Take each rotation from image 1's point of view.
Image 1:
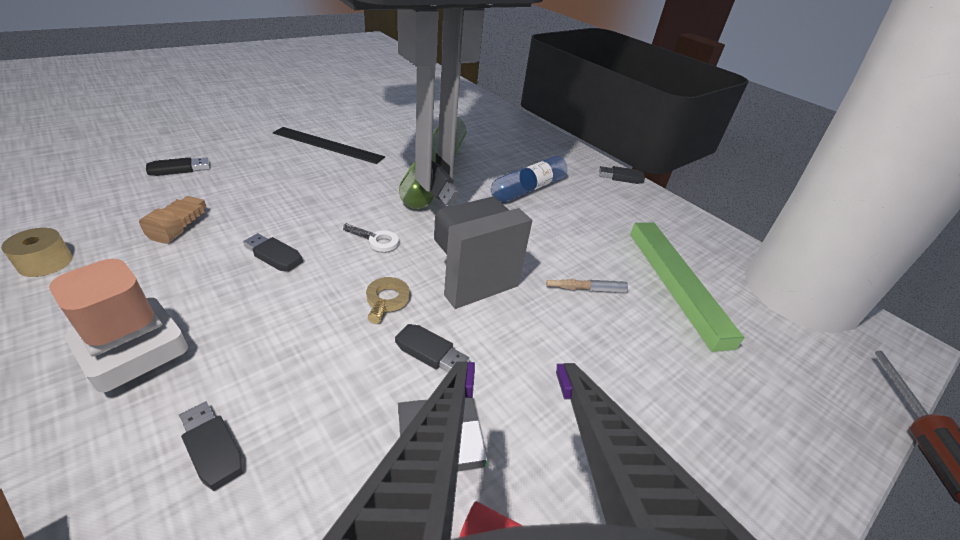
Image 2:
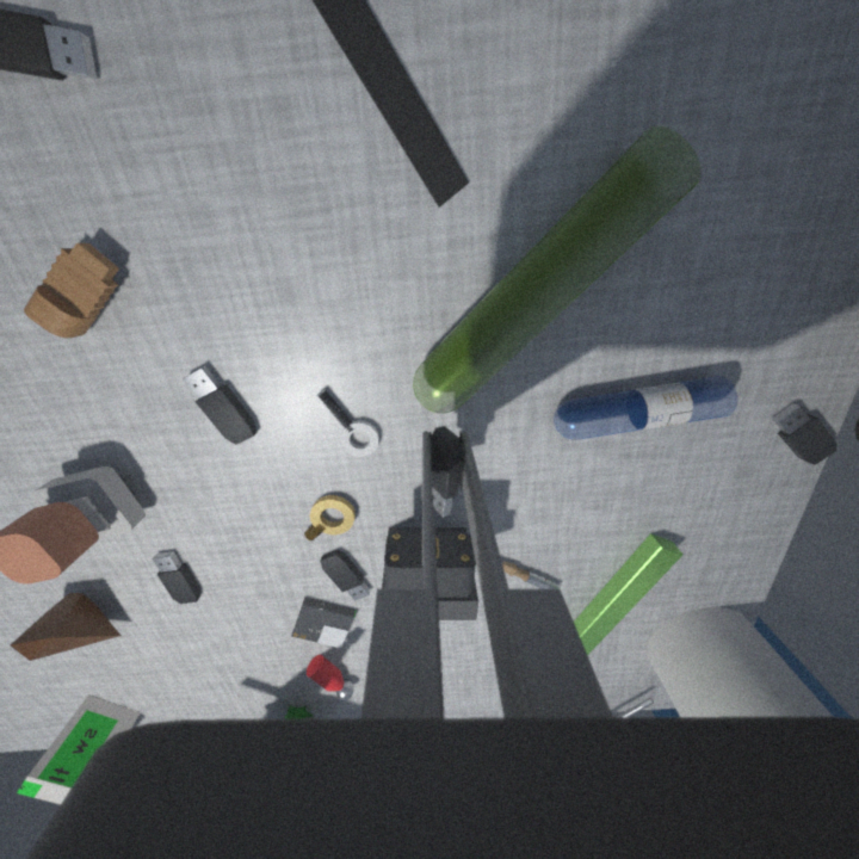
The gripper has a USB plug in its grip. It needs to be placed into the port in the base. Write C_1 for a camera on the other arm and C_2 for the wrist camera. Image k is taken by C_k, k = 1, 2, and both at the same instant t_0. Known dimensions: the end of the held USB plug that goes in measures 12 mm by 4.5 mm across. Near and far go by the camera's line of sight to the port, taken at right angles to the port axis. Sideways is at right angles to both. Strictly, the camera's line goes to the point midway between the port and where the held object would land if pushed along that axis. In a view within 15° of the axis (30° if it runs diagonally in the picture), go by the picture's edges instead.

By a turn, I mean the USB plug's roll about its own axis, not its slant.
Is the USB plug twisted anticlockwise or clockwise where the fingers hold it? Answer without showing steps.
clockwise

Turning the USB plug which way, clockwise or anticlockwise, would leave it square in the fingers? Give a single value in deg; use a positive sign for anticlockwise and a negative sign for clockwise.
29
